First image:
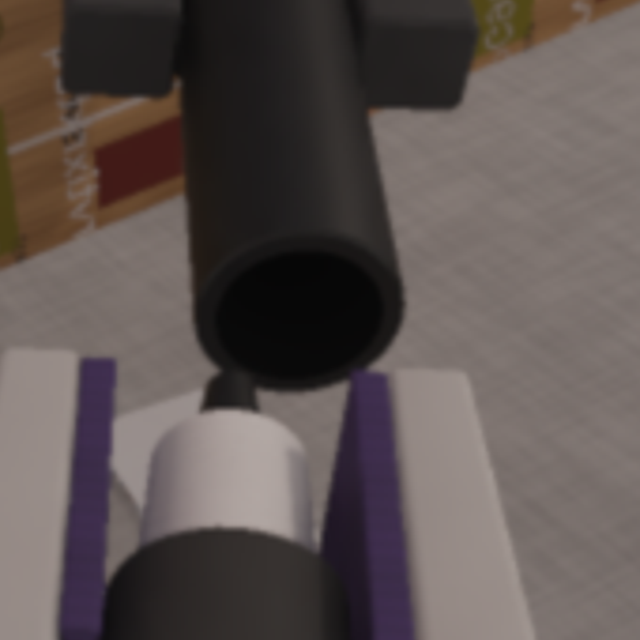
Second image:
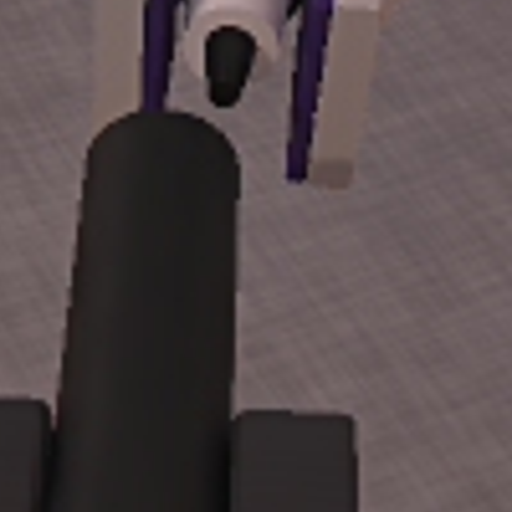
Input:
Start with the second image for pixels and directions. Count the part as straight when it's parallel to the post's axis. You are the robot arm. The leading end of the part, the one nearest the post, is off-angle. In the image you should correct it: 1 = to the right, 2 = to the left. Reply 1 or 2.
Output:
1
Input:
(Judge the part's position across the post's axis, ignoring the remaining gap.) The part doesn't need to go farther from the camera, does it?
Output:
No, it doesn't.
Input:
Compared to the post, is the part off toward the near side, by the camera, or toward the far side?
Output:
Toward the far side, 2 mm.
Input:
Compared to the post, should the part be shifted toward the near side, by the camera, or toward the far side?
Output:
Toward the near side, 2 mm.
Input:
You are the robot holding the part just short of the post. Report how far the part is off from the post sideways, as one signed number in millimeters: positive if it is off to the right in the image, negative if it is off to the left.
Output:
-5 mm
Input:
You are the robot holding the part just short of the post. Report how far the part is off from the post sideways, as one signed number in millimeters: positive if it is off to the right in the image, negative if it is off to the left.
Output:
-5 mm
